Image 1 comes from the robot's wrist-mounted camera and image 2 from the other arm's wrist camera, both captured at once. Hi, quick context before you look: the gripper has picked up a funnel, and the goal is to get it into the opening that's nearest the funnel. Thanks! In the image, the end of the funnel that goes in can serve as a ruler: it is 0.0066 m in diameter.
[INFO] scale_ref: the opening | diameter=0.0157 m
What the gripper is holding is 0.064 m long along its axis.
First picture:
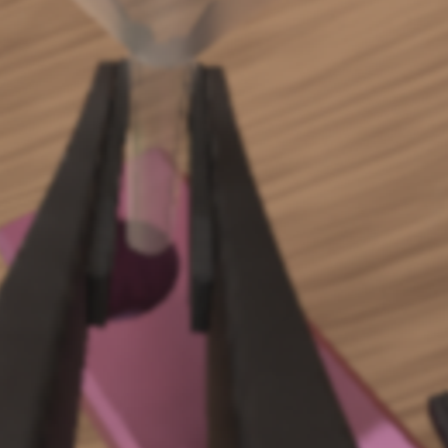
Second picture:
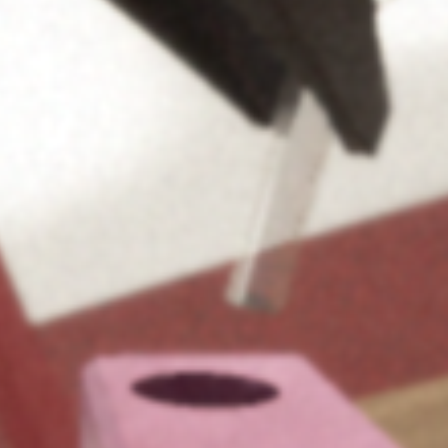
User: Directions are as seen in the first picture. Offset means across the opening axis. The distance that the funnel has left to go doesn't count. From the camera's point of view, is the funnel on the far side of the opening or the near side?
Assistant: The near side
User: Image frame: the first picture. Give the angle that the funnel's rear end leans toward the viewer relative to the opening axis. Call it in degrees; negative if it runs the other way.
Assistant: -0.9
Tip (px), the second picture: (254, 304)
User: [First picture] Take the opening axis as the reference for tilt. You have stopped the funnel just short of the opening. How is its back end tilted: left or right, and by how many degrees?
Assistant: Right, 12.2°
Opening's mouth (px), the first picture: (118, 268)
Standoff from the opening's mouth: 9.6 mm
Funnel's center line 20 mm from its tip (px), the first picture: (158, 115)
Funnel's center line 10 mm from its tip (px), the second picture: (281, 206)
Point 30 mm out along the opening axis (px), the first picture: (66, 115)
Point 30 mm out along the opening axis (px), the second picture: (219, 93)
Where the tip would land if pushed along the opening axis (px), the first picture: (161, 277)
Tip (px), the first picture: (149, 235)
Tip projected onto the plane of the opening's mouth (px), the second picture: (249, 399)
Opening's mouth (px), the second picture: (205, 389)
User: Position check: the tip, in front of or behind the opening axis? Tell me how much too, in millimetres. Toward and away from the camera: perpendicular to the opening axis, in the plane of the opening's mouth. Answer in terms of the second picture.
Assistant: In front, 3.5 mm
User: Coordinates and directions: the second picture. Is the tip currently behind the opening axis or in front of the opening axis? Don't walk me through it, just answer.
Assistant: In front
